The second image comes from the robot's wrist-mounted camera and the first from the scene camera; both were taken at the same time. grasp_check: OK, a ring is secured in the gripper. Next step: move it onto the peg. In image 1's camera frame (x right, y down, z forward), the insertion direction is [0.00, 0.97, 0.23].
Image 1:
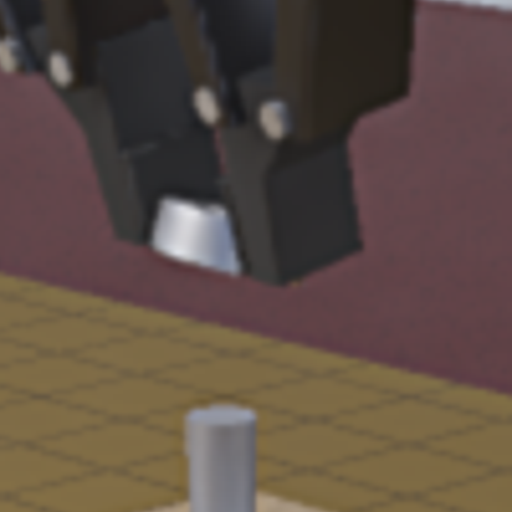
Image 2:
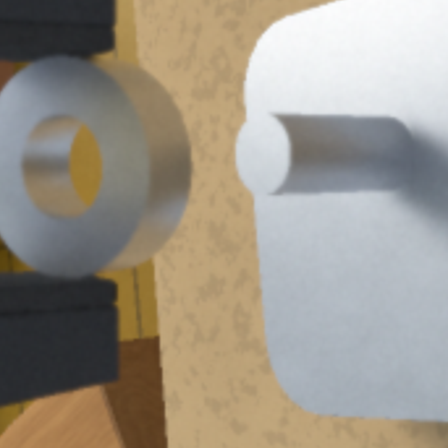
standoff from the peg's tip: 22.0 mm
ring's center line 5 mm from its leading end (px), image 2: (75, 166)
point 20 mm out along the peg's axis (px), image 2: (120, 154)
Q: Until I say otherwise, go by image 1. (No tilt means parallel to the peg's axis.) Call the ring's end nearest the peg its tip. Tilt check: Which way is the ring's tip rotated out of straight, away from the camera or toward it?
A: The tip is rotated 7° toward the camera.
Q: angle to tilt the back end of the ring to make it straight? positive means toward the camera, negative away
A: +7°
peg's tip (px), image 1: (221, 415)
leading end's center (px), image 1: (227, 265)
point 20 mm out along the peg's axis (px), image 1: (220, 278)
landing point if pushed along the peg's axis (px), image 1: (229, 416)
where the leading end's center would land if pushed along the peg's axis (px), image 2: (265, 162)
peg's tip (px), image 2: (262, 154)
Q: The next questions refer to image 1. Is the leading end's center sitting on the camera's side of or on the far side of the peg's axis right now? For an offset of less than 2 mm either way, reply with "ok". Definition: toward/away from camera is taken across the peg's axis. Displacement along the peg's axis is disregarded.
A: ok
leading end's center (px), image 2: (107, 164)
